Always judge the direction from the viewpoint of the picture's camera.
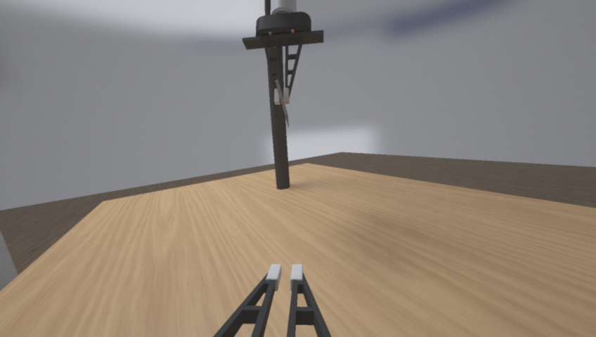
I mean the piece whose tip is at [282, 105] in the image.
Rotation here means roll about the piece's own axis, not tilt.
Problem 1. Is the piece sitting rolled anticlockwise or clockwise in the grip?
Anticlockwise
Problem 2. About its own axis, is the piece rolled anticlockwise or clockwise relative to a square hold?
Anticlockwise
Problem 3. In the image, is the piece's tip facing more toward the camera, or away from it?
Toward
